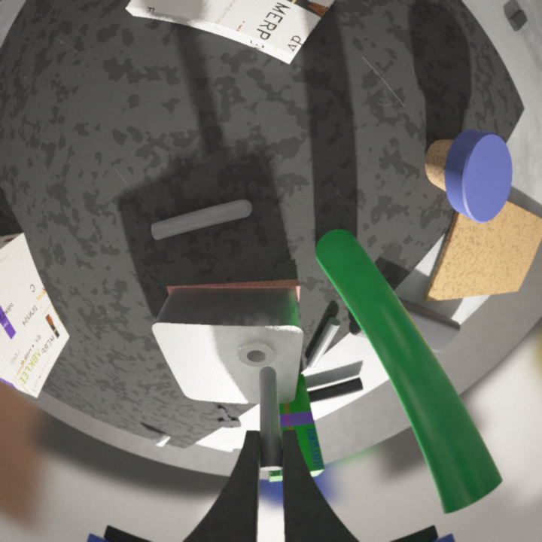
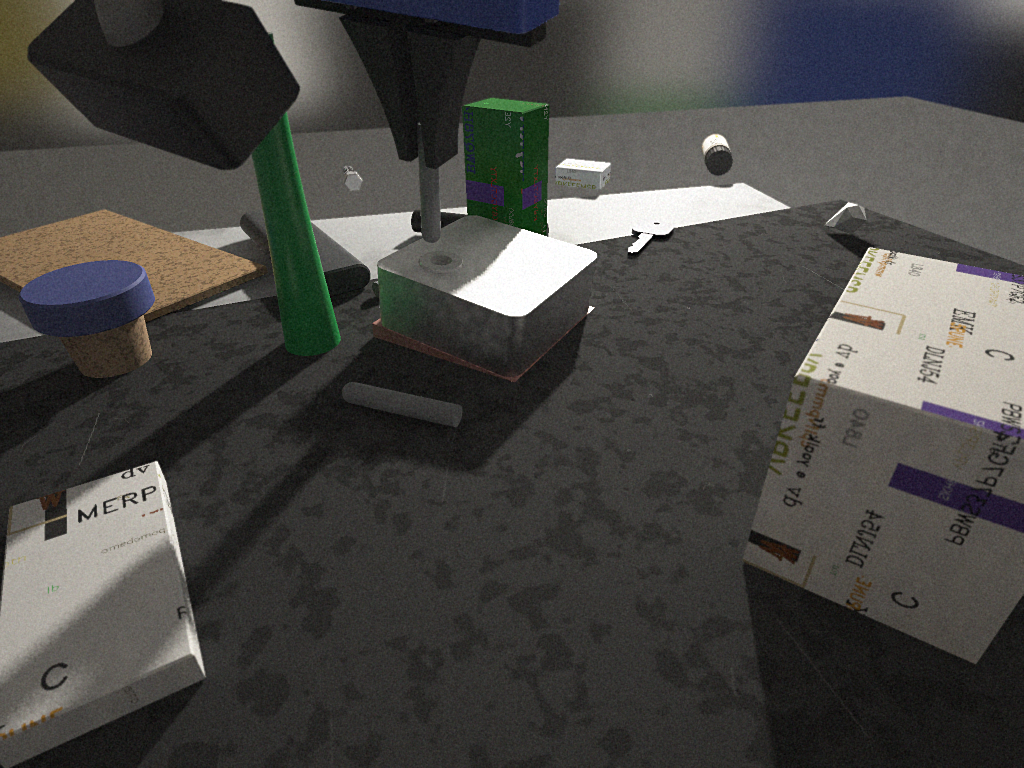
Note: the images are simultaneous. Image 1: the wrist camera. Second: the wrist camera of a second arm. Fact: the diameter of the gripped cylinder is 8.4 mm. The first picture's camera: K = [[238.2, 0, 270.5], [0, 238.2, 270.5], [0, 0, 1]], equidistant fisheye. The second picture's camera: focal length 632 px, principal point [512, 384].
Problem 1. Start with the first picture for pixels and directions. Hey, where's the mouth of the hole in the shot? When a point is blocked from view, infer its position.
[256, 356]
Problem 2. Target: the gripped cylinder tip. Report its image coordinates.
[267, 367]
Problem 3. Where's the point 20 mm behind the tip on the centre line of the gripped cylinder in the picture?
[268, 404]
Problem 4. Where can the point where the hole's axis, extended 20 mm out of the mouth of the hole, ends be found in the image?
[254, 390]
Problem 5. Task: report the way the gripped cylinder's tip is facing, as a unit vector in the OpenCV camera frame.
[-0.04, -0.53, 0.85]
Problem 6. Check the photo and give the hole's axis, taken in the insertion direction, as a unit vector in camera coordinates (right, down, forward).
[0.00, -0.53, 0.85]
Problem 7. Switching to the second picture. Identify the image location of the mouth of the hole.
[441, 260]
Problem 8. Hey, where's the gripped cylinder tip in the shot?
[431, 242]
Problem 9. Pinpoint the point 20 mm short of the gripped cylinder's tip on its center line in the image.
[430, 197]
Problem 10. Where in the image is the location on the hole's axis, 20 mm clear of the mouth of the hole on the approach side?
[441, 216]
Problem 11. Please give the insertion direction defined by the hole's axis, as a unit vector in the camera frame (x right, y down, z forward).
[-0.07, 0.80, 0.59]
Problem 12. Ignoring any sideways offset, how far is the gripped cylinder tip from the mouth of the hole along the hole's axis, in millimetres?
6.6 mm
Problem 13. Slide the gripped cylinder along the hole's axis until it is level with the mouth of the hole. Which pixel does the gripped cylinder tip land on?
[431, 256]
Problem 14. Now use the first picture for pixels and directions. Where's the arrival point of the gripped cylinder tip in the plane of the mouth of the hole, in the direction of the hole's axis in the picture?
[267, 357]
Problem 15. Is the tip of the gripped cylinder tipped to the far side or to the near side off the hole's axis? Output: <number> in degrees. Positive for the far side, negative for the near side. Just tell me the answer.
-0.3
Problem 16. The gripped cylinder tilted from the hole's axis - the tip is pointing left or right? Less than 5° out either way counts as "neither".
neither
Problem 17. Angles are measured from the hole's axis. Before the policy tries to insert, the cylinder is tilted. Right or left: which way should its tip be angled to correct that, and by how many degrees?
Right, 2.3 degrees
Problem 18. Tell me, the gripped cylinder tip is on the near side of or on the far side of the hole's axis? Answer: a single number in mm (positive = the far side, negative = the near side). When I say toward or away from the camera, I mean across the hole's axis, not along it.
0.3
